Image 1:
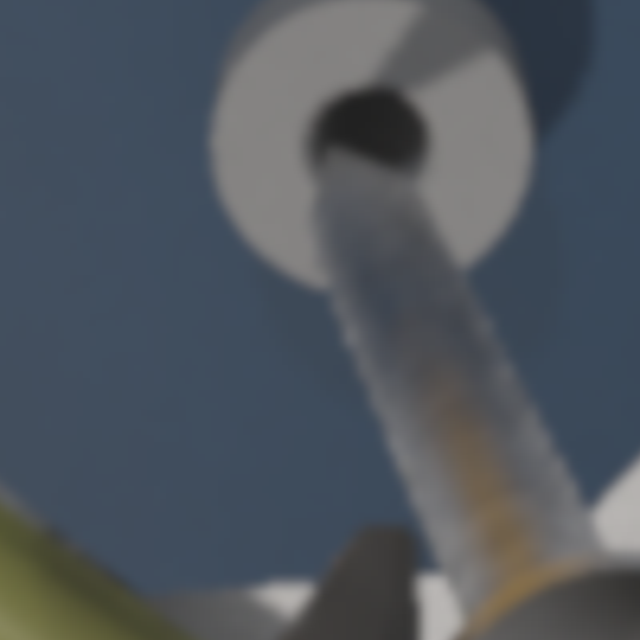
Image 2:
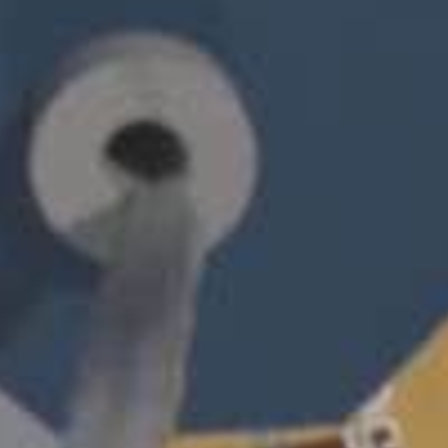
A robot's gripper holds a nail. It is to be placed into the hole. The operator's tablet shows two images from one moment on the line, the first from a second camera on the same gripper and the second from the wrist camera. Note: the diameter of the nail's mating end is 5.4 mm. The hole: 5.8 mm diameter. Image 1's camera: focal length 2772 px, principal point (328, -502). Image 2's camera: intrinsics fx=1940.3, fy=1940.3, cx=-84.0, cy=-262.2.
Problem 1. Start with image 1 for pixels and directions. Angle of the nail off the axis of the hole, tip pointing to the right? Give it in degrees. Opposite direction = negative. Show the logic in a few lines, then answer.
Tip at (334, 153)
30 mm back along its center line: (485, 477)
If it were straight, that would be at (323, 496)
The difference has a component of 161.7 px to the right
At about 27.46 px/mm, that's 161.7 / 27.46 = 5.9 mm
Its tail end leans asin(5.9 / 30) = 11° that way, so its tip points to the left
Final answer: -11
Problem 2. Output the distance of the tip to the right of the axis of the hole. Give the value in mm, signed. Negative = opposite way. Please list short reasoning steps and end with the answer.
Tip at (334, 153), hole at (371, 147)
Gap along the axis ≈ 1.5 mm
Pushed straight in, it lands at (334, 140)
Its miss has a component of 36.8 px to the left
Scale that way ≈ 21.04 px/mm
Offset = 36.8 / 21.04 = 1.7 mm
Final answer: -1.7
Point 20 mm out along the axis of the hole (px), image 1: (371, 351)
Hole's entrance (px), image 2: (143, 163)
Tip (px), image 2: (171, 177)
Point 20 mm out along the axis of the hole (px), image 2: (178, 302)
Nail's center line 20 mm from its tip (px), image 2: (142, 322)
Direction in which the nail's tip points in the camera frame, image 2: [0.21, -0.19, 0.96]
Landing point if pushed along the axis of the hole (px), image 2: (169, 168)
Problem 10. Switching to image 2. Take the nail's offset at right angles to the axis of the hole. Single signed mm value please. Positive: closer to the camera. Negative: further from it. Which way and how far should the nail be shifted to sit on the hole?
0.8
